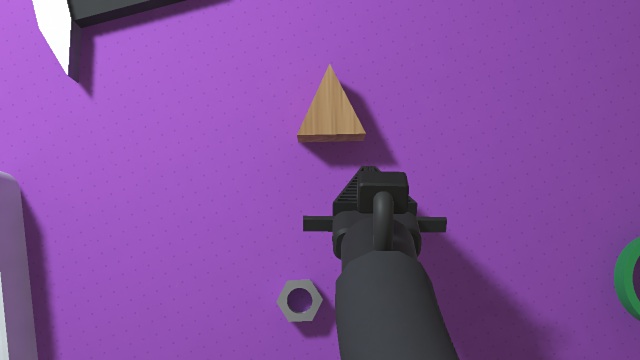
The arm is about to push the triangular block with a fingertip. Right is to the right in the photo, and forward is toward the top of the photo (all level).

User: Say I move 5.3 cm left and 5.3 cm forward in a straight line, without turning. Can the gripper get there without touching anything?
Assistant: No.
